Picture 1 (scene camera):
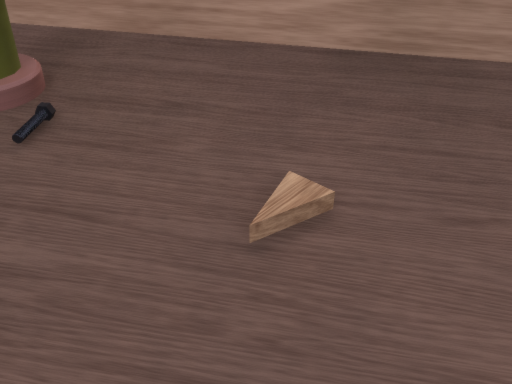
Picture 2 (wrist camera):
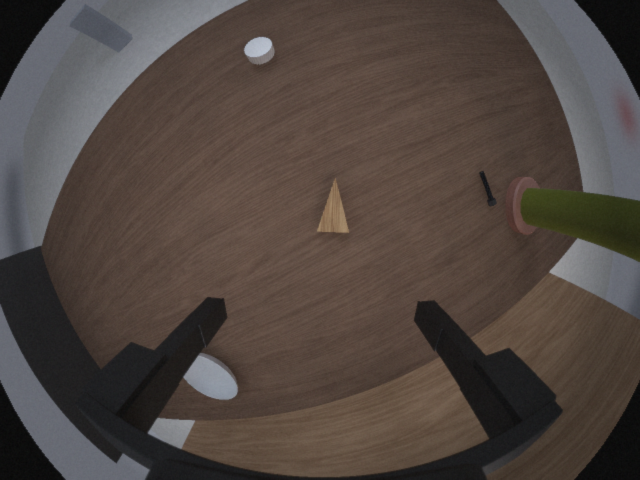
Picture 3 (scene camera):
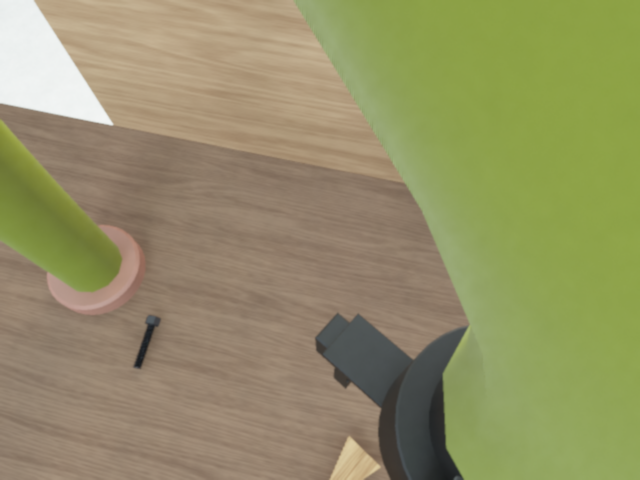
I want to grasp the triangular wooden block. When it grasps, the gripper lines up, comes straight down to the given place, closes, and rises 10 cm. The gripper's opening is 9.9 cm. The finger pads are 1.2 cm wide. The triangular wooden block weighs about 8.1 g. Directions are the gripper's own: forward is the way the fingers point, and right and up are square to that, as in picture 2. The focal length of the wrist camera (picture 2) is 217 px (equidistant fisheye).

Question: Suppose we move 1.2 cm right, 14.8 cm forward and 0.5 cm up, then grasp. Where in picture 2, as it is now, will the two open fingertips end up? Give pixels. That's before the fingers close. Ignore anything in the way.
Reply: [289, 240] and [375, 241]

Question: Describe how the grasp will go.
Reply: The fingers miss it, and close on air.

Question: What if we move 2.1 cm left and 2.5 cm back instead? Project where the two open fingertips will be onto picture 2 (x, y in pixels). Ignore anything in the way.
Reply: [168, 327] and [391, 343]

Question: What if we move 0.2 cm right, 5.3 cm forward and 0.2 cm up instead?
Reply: [256, 270] and [390, 272]

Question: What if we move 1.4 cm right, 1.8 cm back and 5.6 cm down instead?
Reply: [257, 403] and [424, 398]

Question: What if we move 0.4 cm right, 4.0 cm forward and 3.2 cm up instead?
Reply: [251, 234] and [404, 236]

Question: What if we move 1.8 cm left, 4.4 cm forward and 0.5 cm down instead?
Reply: [228, 283] and [366, 287]

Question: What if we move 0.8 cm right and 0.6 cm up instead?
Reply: [237, 299] and [430, 299]

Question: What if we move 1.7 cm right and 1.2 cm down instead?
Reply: [258, 329] and [437, 325]

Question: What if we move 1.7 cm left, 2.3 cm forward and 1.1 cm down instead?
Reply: [218, 303] and [373, 309]
